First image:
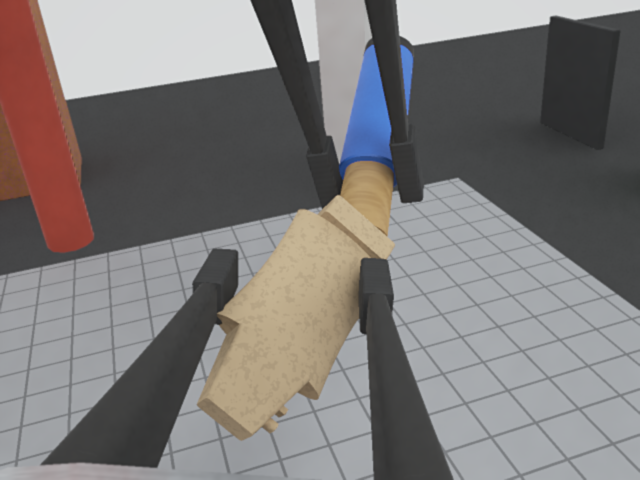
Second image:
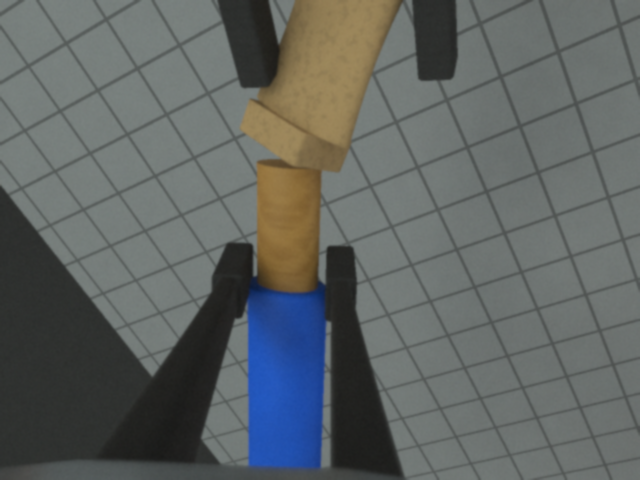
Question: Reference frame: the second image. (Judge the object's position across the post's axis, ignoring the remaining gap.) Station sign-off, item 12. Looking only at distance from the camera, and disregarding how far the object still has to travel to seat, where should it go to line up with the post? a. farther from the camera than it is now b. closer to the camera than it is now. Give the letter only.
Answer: a
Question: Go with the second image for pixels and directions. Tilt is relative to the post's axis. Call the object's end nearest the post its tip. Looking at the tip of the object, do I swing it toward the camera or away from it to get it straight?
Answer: Toward
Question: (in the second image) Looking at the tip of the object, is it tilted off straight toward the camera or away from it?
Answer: Away
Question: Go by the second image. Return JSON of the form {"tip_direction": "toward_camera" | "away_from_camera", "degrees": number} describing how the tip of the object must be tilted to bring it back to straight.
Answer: {"tip_direction": "toward_camera", "degrees": 2}
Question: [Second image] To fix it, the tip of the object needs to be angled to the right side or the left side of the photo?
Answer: It needs to be angled to the right side.
